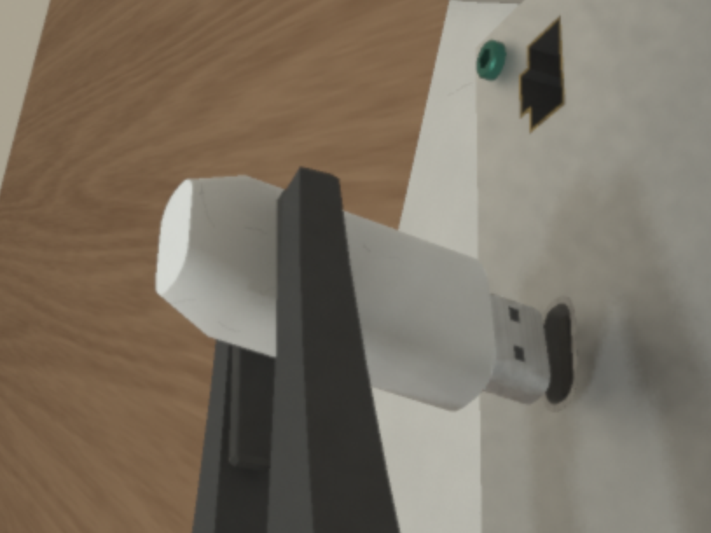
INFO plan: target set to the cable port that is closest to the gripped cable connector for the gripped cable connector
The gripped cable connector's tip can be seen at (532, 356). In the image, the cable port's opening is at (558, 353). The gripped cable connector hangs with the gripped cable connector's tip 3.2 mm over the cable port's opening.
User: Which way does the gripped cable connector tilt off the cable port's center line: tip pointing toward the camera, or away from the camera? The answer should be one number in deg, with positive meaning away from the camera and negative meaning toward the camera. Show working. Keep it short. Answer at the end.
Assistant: If it were straight, the gripped cable connector would be seen about 60° from end-on
It's seen about 56° from end-on
Its back end leans 60 - 56 = 4° toward the camera, so its tip points away from the camera
Final answer: 4
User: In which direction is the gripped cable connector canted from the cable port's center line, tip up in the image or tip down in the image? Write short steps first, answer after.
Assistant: Tip at (532, 356)
30 mm back along its center line: (296, 277)
If it were straight, that would be at (282, 298)
The difference has a component of 24.0 px up in the image
At about 9.81 px/mm, that's 24.0 / 9.81 = 2.4 mm
Its back end leans asin(2.4 / 30) = 5° that way, so its tip points down in the image
Final answer: down
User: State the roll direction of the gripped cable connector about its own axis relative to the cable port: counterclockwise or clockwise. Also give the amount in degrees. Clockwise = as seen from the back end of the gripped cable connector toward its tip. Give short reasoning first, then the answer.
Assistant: Across its tip, its midline runs from (526, 313) to (538, 401)
Matched to the cable port, that would run from (532, 309) to (532, 404)
So it's rolled about 11° counterclockwise
Final answer: counterclockwise, 11°
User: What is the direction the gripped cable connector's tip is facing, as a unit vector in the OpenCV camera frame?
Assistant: [0.87, 0.35, 0.34]
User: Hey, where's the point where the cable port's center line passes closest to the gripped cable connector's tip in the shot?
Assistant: (532, 347)
